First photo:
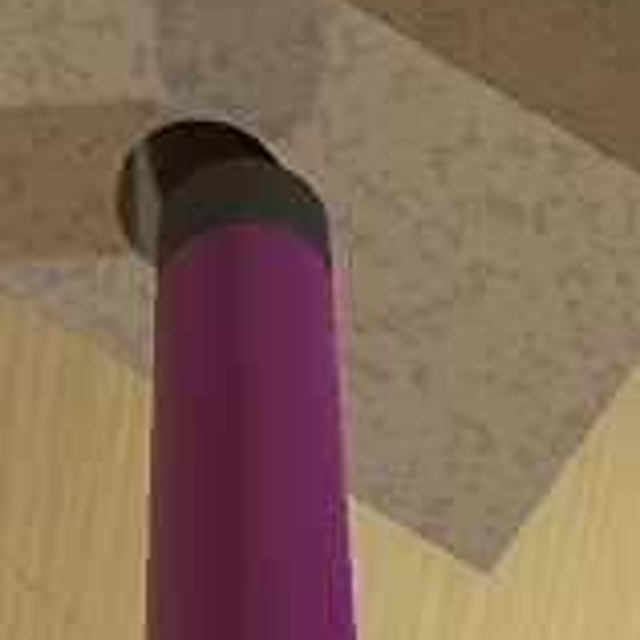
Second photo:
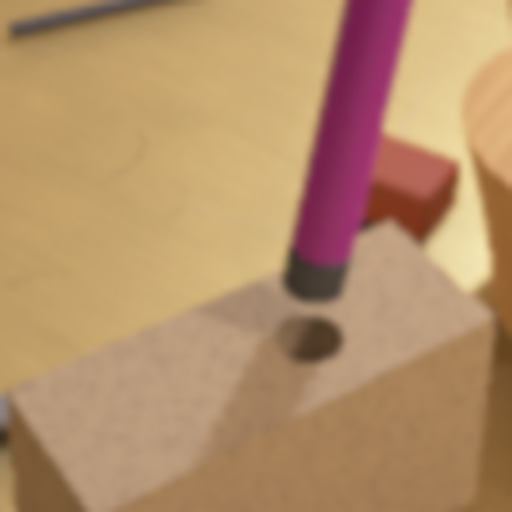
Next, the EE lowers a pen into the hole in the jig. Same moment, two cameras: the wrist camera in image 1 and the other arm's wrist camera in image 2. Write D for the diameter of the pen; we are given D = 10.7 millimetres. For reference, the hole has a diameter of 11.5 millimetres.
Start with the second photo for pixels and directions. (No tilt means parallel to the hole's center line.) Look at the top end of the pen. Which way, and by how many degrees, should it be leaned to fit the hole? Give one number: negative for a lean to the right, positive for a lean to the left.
+9°
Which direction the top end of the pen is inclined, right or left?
It is inclined to the right.
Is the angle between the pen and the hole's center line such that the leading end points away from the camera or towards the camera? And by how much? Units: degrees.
Towards, 4°
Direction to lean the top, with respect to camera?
Toward the camera.
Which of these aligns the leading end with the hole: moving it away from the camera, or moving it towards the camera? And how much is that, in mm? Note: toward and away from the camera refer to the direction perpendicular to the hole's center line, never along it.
Towards, 4 mm
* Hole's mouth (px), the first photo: [203, 202]
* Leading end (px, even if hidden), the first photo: [243, 226]
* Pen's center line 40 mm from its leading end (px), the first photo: [249, 615]
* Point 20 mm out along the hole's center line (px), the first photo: [157, 335]
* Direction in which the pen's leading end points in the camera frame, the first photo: [0.01, -0.43, 0.90]
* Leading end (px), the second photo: [311, 288]
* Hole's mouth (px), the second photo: [309, 338]
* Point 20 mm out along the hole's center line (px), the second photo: [313, 243]
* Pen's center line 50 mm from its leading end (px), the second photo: [373, 25]
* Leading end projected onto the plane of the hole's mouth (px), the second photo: [309, 322]
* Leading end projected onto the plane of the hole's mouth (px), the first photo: [256, 181]
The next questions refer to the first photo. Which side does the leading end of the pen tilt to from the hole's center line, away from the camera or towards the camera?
Towards
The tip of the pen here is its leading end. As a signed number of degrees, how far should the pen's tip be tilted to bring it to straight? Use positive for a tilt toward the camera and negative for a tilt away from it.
-4°
